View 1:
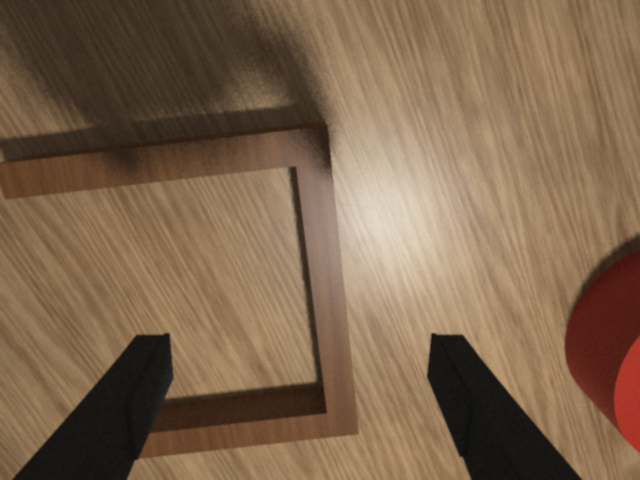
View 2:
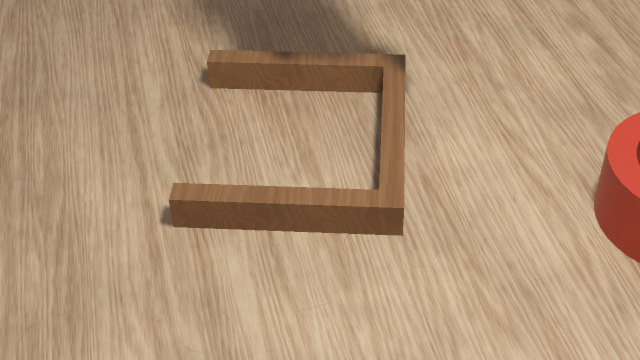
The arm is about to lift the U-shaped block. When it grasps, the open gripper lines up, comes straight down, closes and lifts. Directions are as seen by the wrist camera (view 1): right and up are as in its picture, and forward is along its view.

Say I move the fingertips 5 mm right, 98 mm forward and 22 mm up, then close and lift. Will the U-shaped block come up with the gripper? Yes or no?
No

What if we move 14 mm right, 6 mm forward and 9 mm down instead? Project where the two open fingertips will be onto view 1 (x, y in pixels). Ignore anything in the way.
[228, 380] and [472, 379]

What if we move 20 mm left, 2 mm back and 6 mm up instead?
[93, 335] and [355, 335]

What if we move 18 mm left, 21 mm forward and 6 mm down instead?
[136, 359] and [358, 358]

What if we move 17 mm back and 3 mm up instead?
[149, 361] and [444, 360]

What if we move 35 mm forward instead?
[203, 330] and [405, 330]

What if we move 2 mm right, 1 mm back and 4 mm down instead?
[179, 371] and [437, 370]

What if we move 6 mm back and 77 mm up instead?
[164, 58] and [433, 64]

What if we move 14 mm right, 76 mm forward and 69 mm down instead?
[259, 474] and [421, 472]
